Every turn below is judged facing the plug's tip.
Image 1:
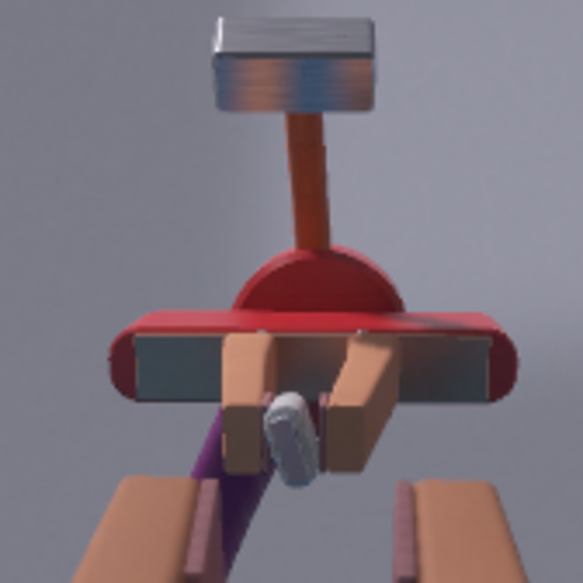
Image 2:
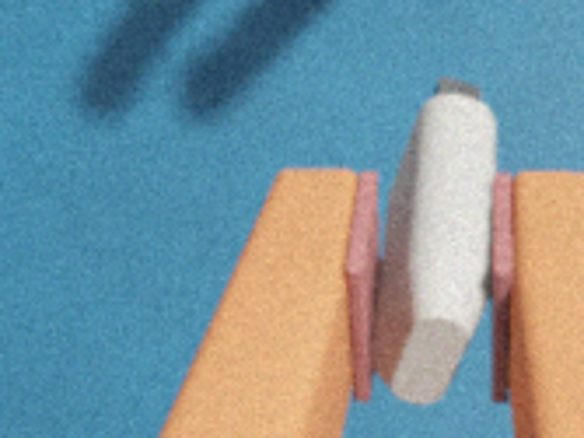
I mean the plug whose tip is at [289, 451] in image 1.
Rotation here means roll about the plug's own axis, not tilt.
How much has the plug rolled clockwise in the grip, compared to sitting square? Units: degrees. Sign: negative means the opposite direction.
-18
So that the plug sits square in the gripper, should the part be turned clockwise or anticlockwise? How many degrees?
18 degrees clockwise
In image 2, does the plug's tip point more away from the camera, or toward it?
Away
